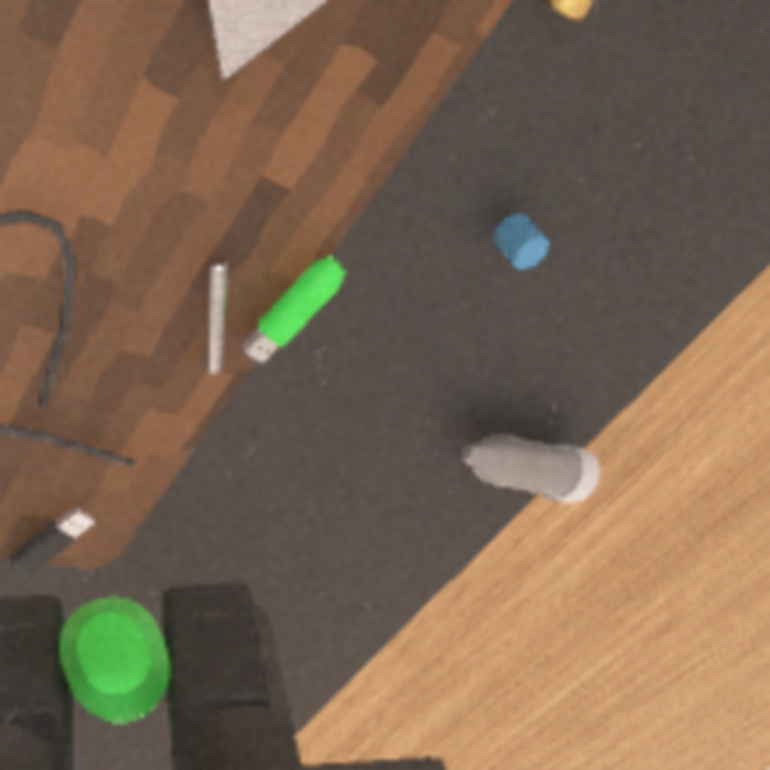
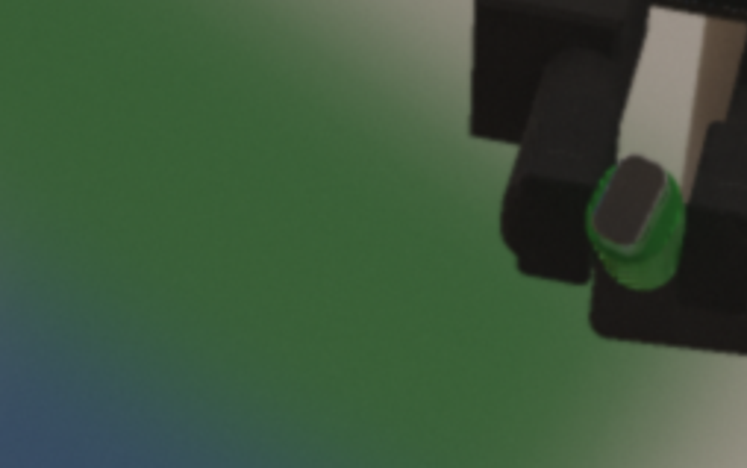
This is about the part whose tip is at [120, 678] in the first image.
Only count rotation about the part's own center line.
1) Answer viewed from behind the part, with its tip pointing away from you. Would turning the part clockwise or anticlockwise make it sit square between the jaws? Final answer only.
Clockwise
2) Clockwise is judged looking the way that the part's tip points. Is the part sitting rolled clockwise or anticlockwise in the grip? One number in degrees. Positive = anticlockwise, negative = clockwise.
+15.9
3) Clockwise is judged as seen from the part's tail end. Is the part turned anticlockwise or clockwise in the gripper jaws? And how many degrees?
Anticlockwise, 15.9°
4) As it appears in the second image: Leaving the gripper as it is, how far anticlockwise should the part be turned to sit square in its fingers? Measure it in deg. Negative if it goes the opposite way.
+15.9
